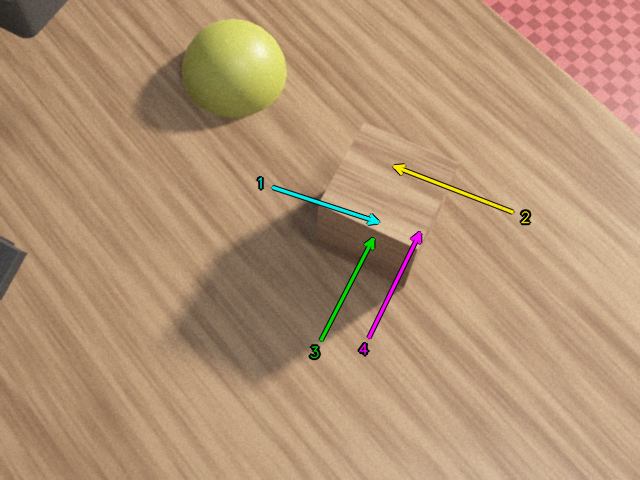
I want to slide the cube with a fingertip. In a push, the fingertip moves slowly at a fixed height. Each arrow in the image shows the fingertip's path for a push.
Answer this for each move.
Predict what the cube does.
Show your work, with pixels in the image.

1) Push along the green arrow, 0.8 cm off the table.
Center of mass: (384, 207)
Path: (321, 339) to (372, 239)
The line of the push goes through the center of mass.
That leaves almost no lever to turn it.
Answer: It slides along with almost no turn.
